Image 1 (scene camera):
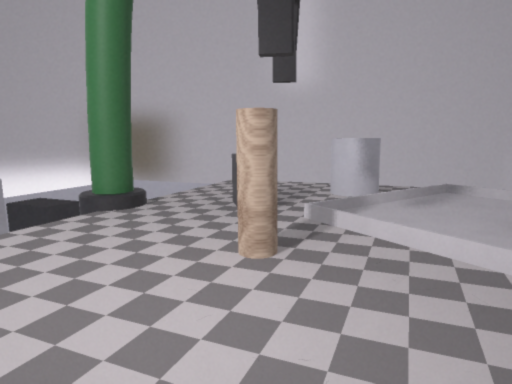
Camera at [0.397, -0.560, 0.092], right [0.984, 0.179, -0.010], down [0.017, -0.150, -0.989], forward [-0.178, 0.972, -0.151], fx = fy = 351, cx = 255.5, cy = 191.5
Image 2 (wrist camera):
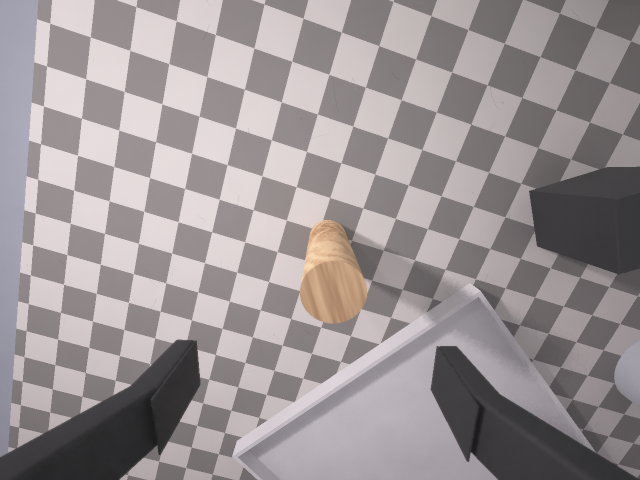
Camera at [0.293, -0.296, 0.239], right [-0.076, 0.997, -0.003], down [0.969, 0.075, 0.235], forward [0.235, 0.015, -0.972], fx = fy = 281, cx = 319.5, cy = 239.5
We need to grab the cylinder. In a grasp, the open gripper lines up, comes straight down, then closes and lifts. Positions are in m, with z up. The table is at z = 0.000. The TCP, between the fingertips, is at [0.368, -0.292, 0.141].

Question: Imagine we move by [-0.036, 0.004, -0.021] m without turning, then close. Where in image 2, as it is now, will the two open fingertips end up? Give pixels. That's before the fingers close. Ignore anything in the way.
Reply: [226, 262] and [438, 267]

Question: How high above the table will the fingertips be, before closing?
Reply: 0.120 m

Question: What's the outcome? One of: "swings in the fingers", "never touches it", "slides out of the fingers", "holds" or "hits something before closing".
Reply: never touches it
